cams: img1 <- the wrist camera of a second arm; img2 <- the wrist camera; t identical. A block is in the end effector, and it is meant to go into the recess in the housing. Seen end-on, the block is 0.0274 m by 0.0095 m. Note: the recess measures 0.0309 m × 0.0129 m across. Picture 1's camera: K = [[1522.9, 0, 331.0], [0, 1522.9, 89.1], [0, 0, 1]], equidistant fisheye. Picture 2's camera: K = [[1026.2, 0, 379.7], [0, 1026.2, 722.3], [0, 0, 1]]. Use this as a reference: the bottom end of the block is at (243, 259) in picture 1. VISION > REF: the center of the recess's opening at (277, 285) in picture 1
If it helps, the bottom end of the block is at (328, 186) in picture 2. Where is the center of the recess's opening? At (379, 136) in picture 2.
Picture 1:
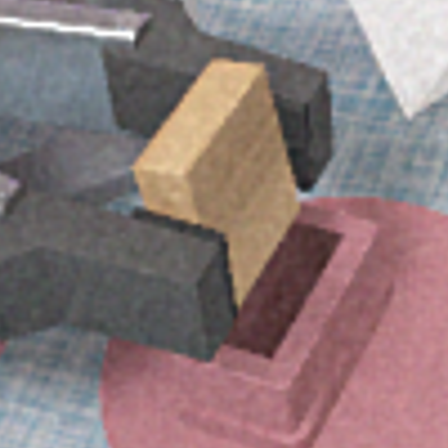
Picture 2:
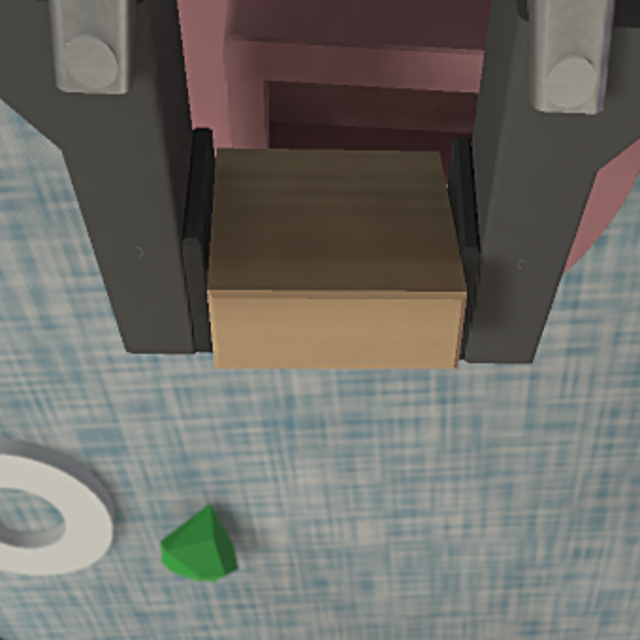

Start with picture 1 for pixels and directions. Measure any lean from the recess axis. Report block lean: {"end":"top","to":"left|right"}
{"end":"top","to":"left"}

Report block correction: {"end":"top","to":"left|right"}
{"end":"top","to":"right"}

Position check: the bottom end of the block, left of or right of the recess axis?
left

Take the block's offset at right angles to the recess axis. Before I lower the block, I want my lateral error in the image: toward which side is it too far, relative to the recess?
The left.

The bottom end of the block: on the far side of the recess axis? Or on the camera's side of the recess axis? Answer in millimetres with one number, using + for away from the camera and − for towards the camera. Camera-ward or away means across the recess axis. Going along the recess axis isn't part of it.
-4.9

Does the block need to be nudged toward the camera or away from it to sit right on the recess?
Away from it

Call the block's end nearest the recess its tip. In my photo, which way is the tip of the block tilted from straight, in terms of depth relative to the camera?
Toward the camera

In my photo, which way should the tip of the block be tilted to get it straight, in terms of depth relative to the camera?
Away from the camera
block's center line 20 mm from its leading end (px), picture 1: (216, 170)
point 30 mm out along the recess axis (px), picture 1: (257, 166)
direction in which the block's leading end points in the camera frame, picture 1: [0.18, 0.79, 0.59]
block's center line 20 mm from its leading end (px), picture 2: (334, 273)
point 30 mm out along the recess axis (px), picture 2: (383, 285)
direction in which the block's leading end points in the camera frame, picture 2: [-0.06, -0.81, 0.59]
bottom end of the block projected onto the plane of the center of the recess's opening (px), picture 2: (329, 122)
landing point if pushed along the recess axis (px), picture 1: (253, 311)

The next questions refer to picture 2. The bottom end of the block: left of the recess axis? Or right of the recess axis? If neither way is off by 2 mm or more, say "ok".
left
